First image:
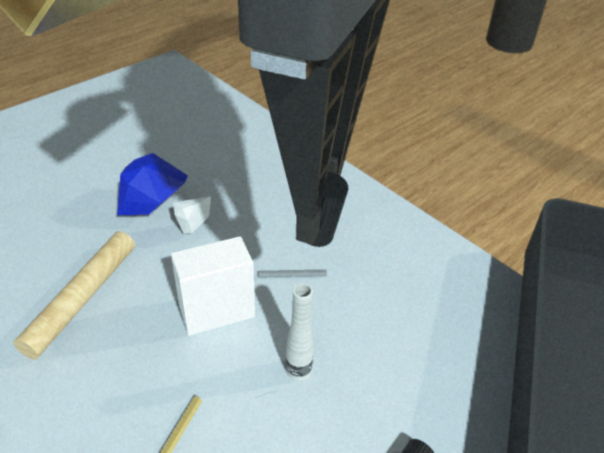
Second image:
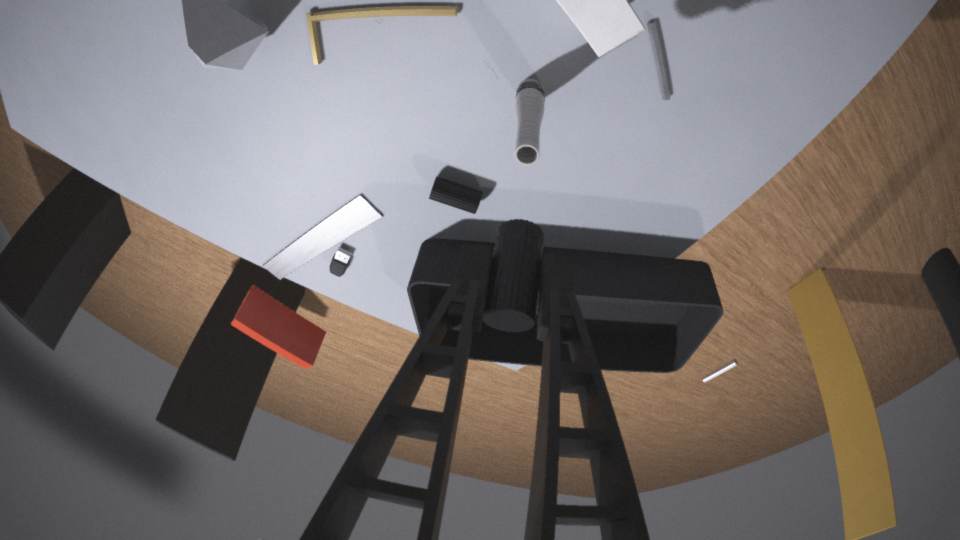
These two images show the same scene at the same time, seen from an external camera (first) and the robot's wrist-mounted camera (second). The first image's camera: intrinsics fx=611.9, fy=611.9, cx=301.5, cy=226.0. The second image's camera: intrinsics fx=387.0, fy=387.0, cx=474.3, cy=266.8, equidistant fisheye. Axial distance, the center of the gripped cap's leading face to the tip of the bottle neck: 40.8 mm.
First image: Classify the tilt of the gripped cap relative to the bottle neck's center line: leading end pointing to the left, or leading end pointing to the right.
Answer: left
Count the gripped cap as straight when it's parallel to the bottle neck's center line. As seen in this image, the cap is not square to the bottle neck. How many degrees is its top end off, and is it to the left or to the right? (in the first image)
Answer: 8 degrees, to the right
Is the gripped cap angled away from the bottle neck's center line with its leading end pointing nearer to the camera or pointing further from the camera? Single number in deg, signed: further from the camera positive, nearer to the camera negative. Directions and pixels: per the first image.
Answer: 5
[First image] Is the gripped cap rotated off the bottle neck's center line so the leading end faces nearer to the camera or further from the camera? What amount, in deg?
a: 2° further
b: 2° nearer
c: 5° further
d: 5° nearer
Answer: c
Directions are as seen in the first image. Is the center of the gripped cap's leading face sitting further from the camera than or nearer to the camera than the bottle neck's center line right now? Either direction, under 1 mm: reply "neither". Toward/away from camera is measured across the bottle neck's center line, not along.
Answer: nearer
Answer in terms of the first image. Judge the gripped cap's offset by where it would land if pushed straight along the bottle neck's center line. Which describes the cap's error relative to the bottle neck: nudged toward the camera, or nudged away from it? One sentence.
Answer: It's nudged toward the camera.
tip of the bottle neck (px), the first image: x=302, y=290
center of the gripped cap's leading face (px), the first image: x=316, y=233
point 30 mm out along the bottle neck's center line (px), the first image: x=304, y=247
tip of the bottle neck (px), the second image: x=526, y=155
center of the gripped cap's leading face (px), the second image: x=520, y=234
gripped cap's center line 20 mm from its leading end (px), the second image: x=513, y=286
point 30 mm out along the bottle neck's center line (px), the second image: x=523, y=201
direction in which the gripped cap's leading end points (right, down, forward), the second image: [0.18, -0.83, 0.53]
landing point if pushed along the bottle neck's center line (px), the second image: x=525, y=166
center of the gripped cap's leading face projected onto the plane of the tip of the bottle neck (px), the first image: x=312, y=293
